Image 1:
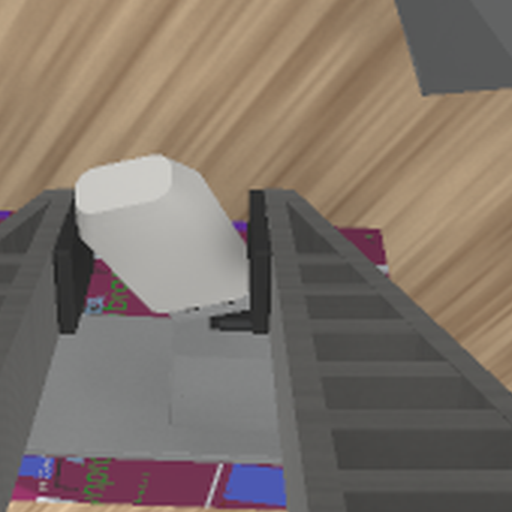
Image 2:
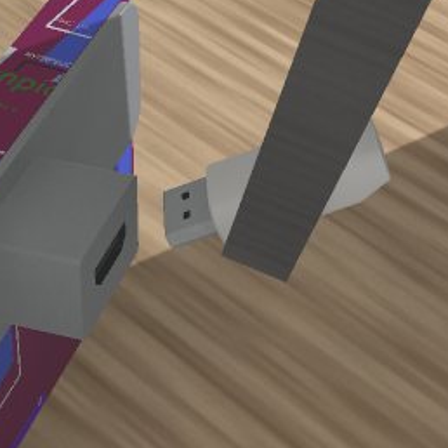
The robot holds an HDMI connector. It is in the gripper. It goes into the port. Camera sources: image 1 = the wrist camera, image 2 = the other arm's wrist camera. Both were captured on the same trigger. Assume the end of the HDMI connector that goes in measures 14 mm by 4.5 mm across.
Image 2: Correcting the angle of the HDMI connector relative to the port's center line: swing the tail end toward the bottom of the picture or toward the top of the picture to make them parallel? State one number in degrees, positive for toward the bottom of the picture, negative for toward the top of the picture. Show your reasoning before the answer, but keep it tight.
Tip at [168, 223]
30 mm back along its center line: [328, 167]
If it were straight, that would be at [332, 256]
The difference has a component of 87.7 px toward the top of the picture
At about 5.8 px/mm, that's 87.7 / 5.8 = 15.1 mm
Its tail end leans asin(15.1 / 30) = 30° that way, so its tip points toward the bottom of the picture
Answer: +30

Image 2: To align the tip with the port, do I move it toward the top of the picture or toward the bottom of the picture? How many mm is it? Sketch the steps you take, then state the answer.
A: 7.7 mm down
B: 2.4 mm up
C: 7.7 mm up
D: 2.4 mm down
Tip at [168, 223], port at [110, 256]
Gap along the axis ≈ 8.4 mm
Pushed straight in, it lands at [123, 214]
Its miss has a component of 43.9 px toward the top of the picture
Scale that way ≈ 5.71 px/mm
Offset = 43.9 / 5.71 = 7.7 mm
Answer: A

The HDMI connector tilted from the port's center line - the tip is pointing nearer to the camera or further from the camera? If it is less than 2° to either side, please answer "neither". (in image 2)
nearer

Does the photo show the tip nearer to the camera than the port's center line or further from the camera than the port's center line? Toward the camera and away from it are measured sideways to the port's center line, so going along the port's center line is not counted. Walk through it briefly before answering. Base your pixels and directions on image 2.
Image 2: tip at [168, 223], port at [110, 256]
Image 1: tip at [217, 303], port at [251, 321]
Let g be the gap along the axis, d the offset away from image 2's camera, and s the offset downward in image 2
s ≈ -7.7 mm
In image 2 it looks 8.6 mm out along the axis: 0.95 g + 0.3 d = 8.6
In image 1 it looks -6.0 mm across the axis (right is positive): -0.84 d + 0.55 s = -6.0
Solving: g = 8.4 mm, d = 2.1 mm
Answer: further
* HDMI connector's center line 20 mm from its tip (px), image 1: [175, 250]
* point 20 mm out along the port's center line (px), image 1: [262, 232]
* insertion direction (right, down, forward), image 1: [-0.06, 0.75, 0.65]
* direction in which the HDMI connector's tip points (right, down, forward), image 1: [0.31, 0.43, 0.85]
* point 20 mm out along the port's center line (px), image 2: [219, 279]
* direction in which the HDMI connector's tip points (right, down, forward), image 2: [-0.94, 0.34, 0.11]
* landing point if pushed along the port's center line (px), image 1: [214, 338]

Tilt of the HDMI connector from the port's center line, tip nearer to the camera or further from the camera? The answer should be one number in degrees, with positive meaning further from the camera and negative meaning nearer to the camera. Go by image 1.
+24

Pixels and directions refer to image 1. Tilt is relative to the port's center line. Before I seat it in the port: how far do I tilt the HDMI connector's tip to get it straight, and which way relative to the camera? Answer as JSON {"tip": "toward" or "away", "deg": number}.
{"tip": "toward", "deg": 24}

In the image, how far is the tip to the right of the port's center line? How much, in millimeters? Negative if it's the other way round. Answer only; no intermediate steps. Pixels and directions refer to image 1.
-6.1
